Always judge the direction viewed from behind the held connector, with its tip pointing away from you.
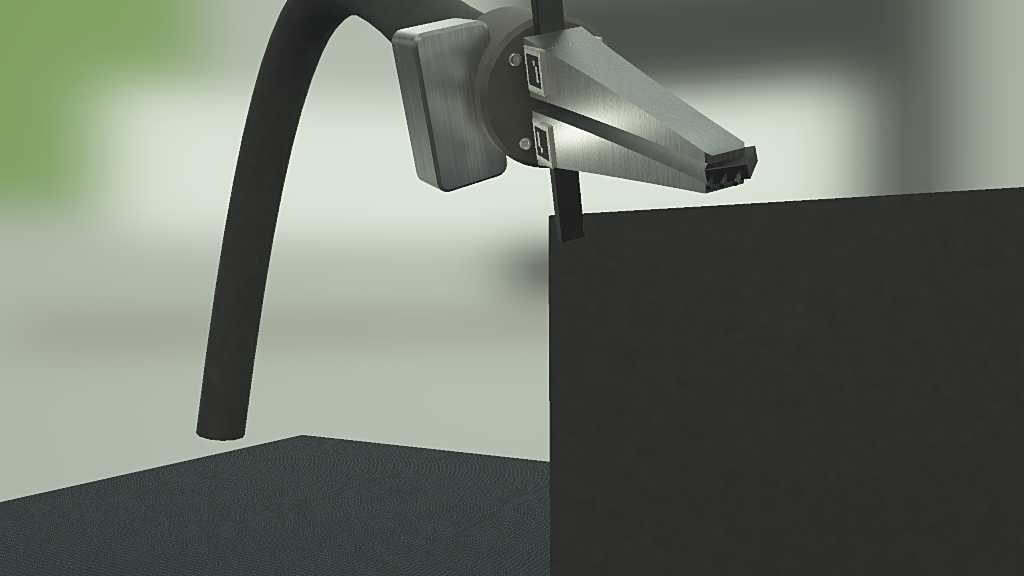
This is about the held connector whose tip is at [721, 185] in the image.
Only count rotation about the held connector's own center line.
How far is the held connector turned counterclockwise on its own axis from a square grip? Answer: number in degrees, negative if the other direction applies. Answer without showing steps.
-10
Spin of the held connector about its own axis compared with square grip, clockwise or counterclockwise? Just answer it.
Clockwise
